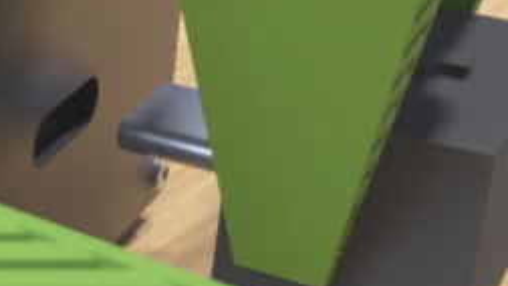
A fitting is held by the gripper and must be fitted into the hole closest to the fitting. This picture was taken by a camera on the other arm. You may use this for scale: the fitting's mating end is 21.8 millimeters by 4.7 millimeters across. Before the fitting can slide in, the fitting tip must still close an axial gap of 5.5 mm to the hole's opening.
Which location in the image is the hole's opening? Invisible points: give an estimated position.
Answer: [67, 121]

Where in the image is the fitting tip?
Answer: [141, 113]

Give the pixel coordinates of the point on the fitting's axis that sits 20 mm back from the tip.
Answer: [285, 148]

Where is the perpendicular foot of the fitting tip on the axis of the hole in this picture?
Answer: [106, 130]

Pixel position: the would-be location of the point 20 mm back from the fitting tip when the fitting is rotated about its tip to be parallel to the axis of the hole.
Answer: [285, 146]

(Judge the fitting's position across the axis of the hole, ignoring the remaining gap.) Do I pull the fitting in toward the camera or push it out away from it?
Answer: Pull it in toward the camera, 15 mm.

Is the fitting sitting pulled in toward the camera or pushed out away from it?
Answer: Pushed out away from the camera, 15 mm.
